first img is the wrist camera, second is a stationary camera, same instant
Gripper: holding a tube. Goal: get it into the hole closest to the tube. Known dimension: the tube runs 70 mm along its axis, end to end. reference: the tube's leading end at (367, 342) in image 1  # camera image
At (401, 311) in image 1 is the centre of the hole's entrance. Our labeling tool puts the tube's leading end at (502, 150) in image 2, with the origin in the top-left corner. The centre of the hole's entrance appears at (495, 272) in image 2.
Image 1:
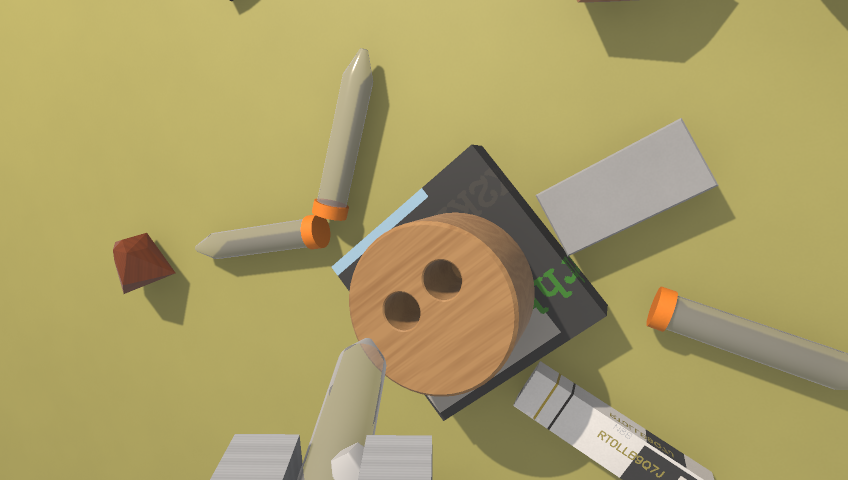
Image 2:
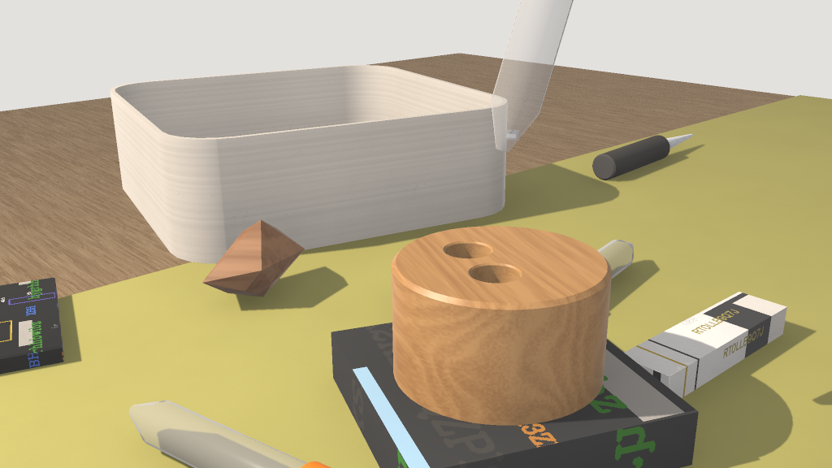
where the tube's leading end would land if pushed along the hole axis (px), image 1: (410, 312)
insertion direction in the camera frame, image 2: [0.00, 0.94, 0.33]
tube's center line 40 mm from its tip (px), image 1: (342, 441)
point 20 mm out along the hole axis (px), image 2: (497, 199)
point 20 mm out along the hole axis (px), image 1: (375, 328)
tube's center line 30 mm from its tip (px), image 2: (536, 33)
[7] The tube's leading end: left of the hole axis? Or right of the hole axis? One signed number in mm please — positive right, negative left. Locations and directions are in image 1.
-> 3.1
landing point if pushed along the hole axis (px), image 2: (498, 268)
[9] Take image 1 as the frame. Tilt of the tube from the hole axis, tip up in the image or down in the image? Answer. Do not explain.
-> up
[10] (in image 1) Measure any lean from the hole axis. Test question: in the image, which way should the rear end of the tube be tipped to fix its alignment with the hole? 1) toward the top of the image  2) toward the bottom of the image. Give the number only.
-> 1
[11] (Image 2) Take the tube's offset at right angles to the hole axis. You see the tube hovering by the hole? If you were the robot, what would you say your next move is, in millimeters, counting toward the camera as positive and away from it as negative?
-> +3.0 mm
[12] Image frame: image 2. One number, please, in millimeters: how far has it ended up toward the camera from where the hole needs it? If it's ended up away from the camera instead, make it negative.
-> -3.0 mm
